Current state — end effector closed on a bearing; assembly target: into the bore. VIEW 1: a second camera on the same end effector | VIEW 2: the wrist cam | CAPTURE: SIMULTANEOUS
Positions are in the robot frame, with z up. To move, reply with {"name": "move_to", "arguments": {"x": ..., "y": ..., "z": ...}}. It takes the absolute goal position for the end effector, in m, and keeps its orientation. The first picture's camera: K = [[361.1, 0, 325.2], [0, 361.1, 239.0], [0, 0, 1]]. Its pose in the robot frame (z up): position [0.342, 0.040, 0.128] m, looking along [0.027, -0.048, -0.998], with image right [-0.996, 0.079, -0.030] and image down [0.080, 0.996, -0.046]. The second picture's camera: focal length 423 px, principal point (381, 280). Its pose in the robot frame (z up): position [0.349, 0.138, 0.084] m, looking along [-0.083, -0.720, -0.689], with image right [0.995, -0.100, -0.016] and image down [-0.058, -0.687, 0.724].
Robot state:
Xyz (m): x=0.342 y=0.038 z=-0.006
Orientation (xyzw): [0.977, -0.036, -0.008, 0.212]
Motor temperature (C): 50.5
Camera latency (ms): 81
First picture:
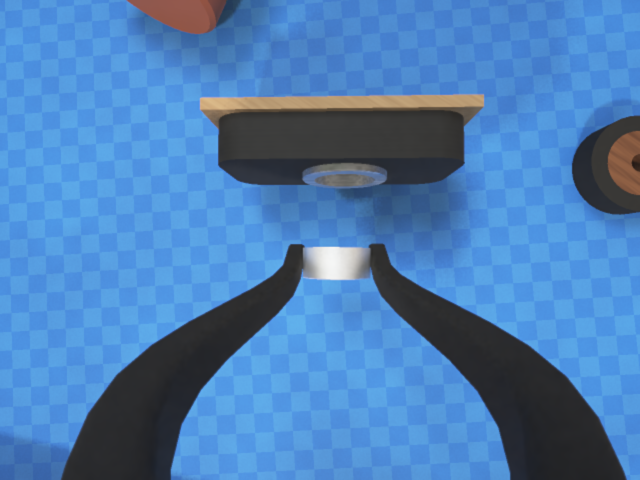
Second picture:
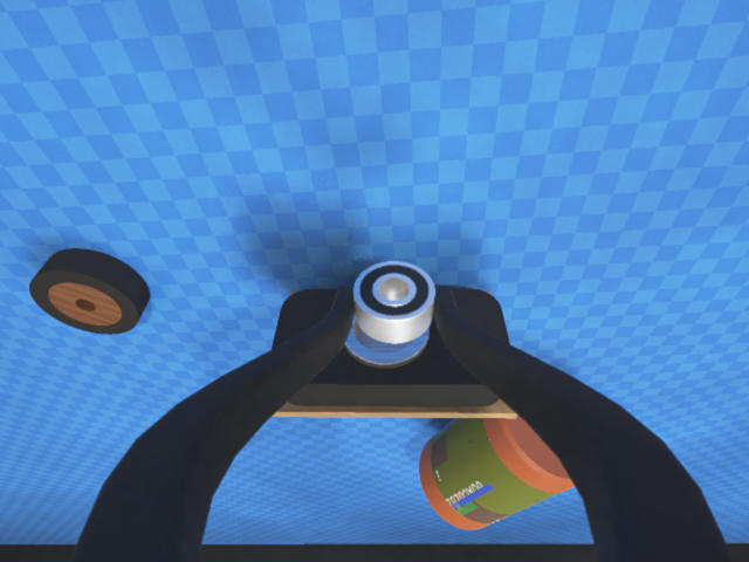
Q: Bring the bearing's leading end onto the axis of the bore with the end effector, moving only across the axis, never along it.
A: {"name": "move_to", "arguments": {"x": 0.339, "y": 0.038, "z": -0.021}}

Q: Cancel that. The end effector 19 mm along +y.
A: {"name": "move_to", "arguments": {"x": 0.342, "y": 0.057, "z": -0.006}}

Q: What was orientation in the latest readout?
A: [0.977, -0.036, -0.008, 0.212]
